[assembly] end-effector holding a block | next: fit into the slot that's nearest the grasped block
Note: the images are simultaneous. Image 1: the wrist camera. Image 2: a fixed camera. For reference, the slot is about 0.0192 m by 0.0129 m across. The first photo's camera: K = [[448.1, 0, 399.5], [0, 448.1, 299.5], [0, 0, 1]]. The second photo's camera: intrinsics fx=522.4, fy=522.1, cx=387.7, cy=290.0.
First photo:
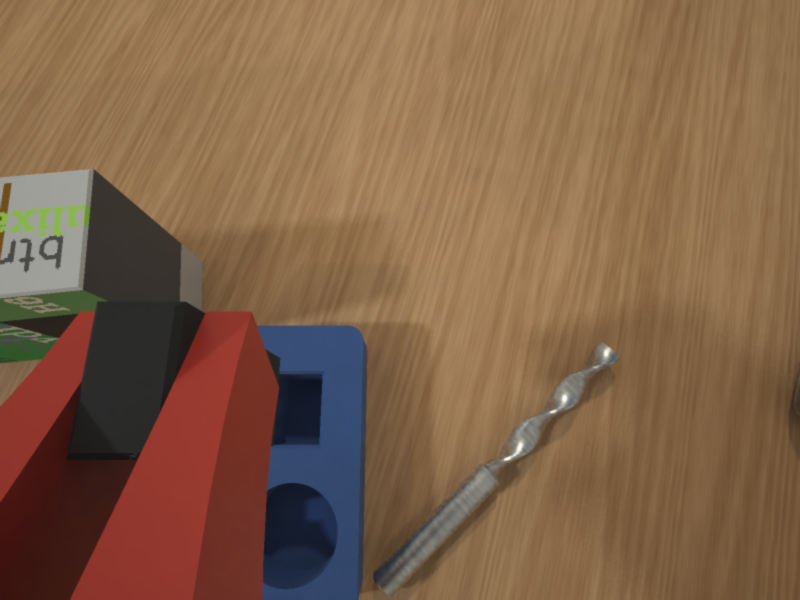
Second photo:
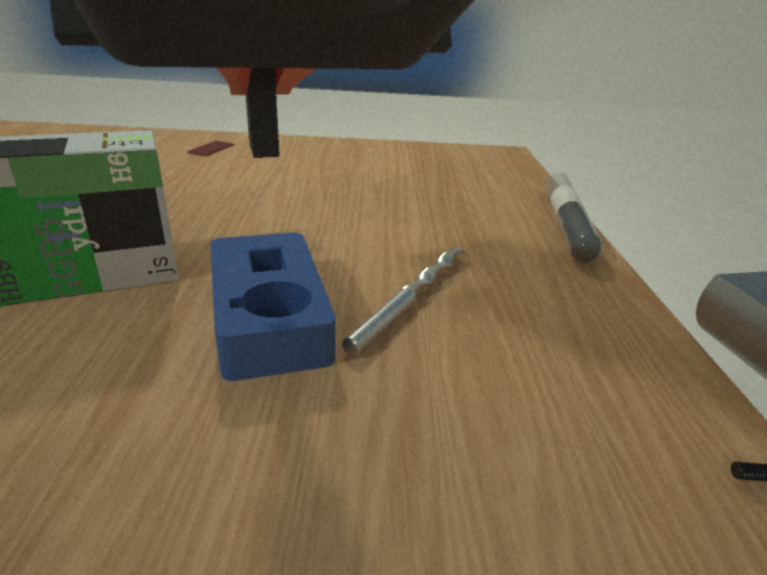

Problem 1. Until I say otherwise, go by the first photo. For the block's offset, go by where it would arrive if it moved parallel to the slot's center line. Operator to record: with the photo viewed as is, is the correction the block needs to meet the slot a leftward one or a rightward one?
Leftward
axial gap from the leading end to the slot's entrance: 43.6 mm
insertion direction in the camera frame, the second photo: [-0.05, 0.86, 0.51]
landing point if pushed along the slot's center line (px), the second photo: [271, 259]
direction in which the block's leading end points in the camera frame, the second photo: [-0.05, 0.86, 0.51]
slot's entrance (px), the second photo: [267, 258]
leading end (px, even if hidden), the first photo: [253, 400]
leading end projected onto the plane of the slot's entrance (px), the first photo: [302, 410]
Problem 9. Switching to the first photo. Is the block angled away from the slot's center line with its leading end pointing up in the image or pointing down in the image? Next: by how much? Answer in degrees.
0.0°
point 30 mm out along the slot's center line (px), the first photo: [266, 402]
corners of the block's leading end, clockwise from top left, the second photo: [251, 146], [272, 146], [277, 157], [255, 158]
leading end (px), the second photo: [264, 152]
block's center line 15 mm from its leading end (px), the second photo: [261, 109]
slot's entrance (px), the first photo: [297, 408]
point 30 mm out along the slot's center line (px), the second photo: [262, 187]
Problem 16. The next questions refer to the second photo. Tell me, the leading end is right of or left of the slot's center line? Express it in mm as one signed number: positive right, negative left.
1.6
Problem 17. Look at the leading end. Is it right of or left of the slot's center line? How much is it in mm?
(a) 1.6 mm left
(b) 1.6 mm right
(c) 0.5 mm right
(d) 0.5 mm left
b
